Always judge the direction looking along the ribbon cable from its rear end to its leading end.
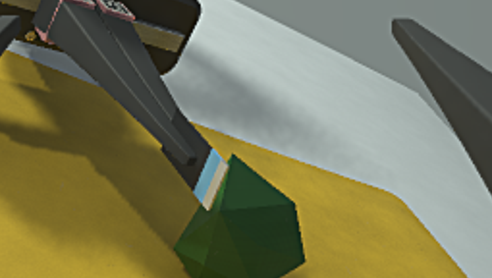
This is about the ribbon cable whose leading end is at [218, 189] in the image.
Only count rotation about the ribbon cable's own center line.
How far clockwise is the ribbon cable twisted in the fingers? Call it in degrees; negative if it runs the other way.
7
